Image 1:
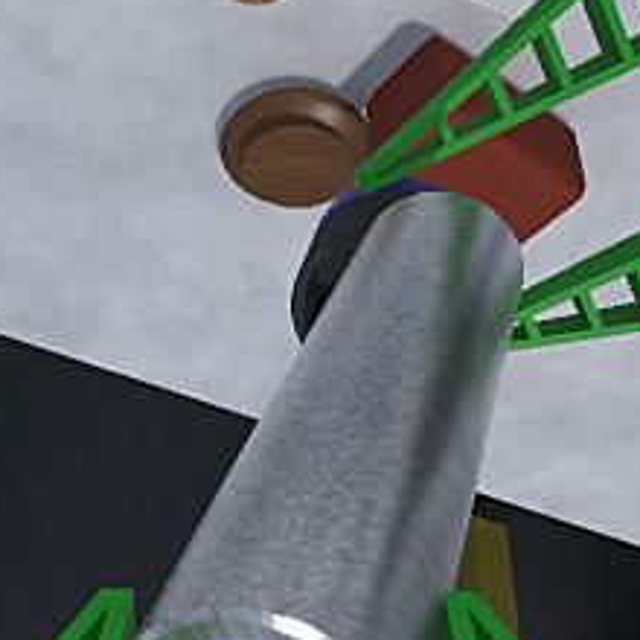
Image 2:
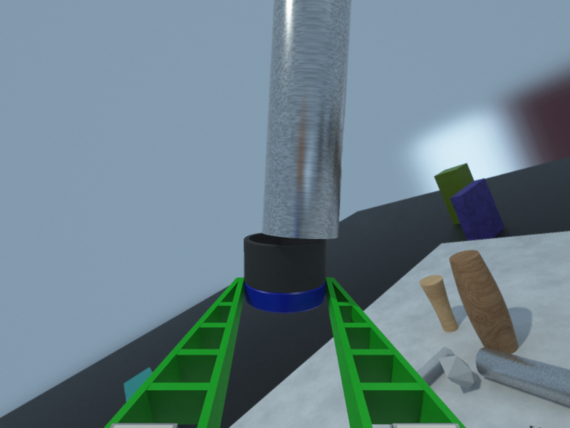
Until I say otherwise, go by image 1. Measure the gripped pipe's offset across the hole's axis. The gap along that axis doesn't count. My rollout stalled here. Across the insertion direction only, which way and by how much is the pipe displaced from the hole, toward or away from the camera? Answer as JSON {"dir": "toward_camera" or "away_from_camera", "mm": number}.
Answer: {"dir": "toward_camera", "mm": 14.5}
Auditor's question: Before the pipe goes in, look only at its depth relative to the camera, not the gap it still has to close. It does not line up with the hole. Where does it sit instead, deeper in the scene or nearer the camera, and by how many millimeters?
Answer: Nearer the camera, 14.5 mm
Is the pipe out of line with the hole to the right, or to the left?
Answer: right
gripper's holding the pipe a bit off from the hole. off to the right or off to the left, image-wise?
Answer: to the right
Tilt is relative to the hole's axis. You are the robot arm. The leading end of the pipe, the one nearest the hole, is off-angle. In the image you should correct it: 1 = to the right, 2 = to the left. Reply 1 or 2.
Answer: 2
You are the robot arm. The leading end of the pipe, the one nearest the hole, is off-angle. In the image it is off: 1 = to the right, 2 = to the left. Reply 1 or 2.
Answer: 1
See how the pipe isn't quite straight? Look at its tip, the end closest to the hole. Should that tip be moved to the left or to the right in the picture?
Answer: Left
